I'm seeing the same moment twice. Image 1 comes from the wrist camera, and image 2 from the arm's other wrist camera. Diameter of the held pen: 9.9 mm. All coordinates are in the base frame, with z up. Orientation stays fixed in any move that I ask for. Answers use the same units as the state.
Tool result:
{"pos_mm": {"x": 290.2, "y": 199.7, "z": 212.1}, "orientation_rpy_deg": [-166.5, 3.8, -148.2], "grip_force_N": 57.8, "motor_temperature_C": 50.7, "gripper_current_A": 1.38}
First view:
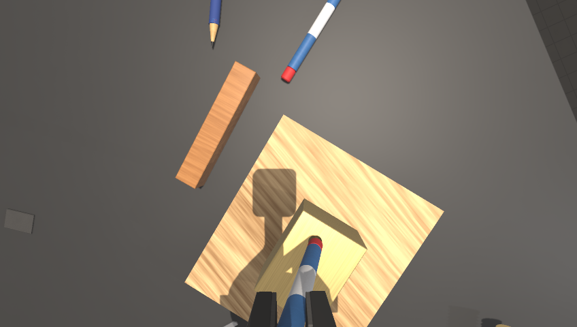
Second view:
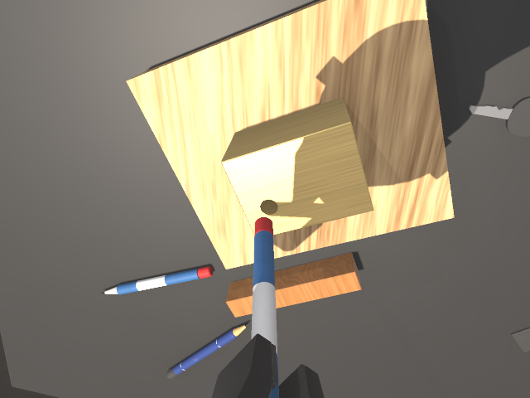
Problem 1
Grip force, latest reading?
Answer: 57.8 N
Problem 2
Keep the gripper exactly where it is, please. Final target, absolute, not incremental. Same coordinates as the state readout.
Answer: {"x": 290.2, "y": 199.7, "z": 212.1}
